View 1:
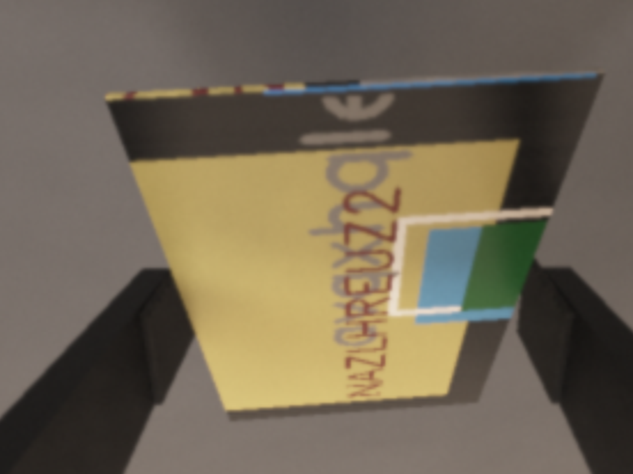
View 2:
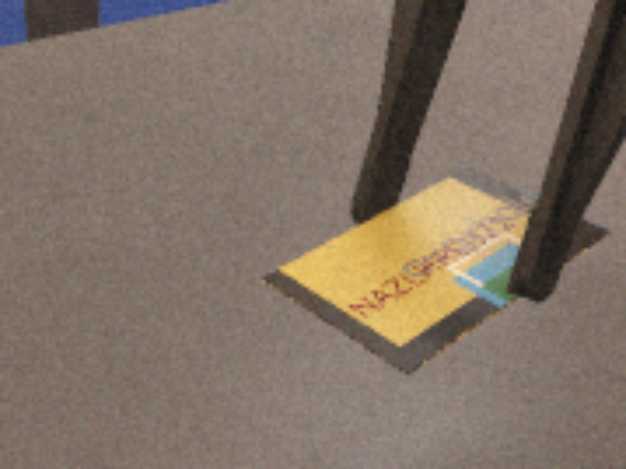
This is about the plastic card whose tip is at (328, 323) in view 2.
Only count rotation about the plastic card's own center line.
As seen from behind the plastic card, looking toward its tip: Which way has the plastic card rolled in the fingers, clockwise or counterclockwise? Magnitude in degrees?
counterclockwise, 5°
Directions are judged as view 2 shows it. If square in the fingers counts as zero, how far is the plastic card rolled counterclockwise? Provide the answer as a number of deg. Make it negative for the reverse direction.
-5
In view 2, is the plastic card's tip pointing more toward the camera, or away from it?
toward
